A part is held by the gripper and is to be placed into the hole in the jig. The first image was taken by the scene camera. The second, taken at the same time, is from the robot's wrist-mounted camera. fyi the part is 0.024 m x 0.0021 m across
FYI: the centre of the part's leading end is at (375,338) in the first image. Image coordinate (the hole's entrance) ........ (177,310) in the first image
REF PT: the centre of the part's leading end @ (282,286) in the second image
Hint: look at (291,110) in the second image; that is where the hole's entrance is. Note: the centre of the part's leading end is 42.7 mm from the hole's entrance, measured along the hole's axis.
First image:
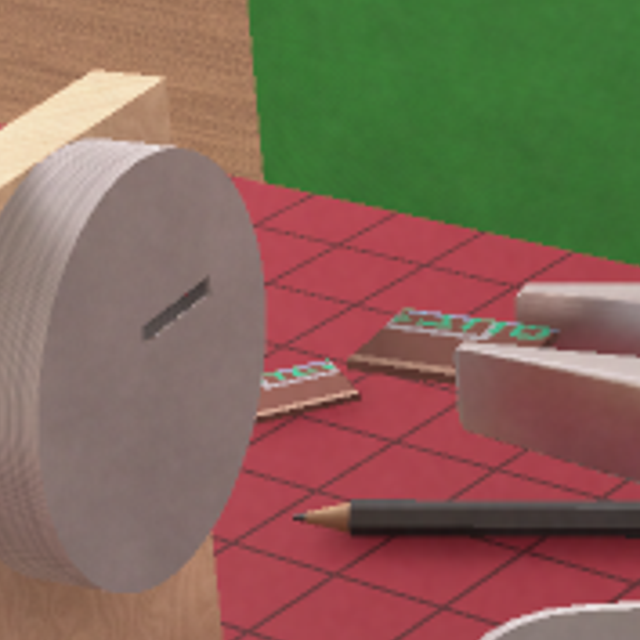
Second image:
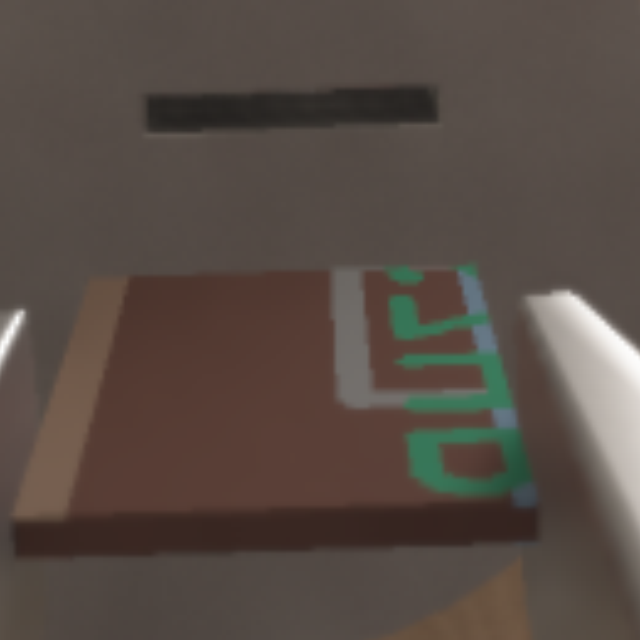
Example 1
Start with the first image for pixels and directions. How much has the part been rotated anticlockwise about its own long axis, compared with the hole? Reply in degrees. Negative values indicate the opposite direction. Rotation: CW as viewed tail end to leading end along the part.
0

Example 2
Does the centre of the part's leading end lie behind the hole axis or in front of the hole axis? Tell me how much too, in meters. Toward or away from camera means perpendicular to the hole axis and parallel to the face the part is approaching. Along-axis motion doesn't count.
in front, 0.0001 m

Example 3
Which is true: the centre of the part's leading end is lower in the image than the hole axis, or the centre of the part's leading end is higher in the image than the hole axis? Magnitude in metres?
lower, 0.0003 m

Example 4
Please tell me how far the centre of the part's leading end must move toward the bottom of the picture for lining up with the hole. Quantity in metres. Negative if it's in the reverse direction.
-0.0003

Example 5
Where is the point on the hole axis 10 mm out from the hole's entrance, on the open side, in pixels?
(222,316)

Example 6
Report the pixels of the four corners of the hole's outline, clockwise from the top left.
(143,327), (208,277), (210,292), (145,343)

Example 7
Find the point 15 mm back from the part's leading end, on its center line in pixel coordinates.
(448,348)

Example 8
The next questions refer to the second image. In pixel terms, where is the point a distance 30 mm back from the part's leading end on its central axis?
(275,511)

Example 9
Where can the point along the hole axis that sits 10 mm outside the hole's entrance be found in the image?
(290,142)

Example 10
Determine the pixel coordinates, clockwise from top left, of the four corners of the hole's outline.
(144,97), (438,86), (439,123), (146,134)

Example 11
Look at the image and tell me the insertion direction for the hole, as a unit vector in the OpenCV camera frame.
[0.03, -0.15, 0.99]

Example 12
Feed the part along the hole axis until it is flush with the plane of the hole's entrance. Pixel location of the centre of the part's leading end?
(288,113)

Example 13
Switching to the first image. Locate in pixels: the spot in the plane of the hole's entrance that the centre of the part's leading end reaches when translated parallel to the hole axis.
(176,311)
